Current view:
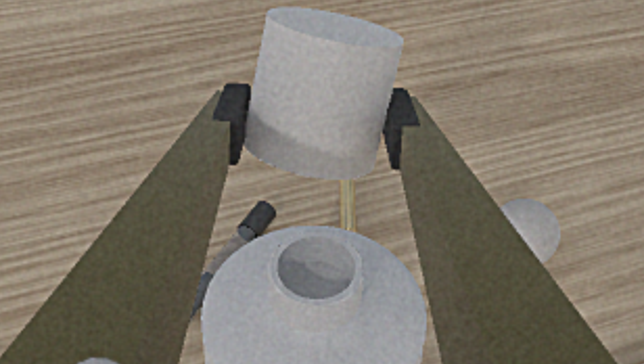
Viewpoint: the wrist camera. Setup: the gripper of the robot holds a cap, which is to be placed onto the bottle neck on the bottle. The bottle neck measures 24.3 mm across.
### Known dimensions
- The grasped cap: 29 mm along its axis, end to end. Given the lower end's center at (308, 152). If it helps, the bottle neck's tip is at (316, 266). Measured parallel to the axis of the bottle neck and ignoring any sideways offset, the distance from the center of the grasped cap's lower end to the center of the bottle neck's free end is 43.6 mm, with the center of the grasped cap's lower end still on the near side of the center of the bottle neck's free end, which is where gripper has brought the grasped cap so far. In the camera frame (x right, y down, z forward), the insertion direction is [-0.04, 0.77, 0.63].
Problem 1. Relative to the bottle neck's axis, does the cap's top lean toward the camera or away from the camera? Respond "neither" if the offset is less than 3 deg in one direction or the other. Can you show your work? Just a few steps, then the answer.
If it were straight, the cap would be seen about 46° from end-on
It's seen about 70° from end-on
Its top leans 70 - 46 = 24° away from the camera, so its lower end points toward the camera
Answer: away
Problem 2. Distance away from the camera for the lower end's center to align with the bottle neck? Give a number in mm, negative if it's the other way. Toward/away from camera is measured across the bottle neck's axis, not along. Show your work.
Lower end at (308, 152), bottle neck at (316, 266)
Gap along the axis ≈ 43.6 mm
Pushed straight on, it lands at (304, 278)
Its miss has a component of 12.0 px toward the camera
Scale that way ≈ 3.19 px/mm
Offset = 12.0 / 3.19 = 3.8 mm
Answer: 3.8
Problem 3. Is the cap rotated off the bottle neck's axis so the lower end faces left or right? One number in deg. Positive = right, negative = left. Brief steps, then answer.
Lower end at (308, 152)
20 mm back along its center line: (327, 65)
If it were straight, that would be at (310, 80)
The difference has a component of 16.0 px right
At about 4.82 px/mm, that's 16.0 / 4.82 = 3.3 mm
Its top leans asin(3.3 / 20) = 9° that way, so its lower end points left
Answer: -9
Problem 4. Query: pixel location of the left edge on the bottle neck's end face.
(270, 265)
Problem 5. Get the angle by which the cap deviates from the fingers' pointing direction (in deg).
89 deg
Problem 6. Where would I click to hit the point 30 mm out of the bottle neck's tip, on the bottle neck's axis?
(320, 183)
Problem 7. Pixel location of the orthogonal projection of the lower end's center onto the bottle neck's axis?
(321, 140)
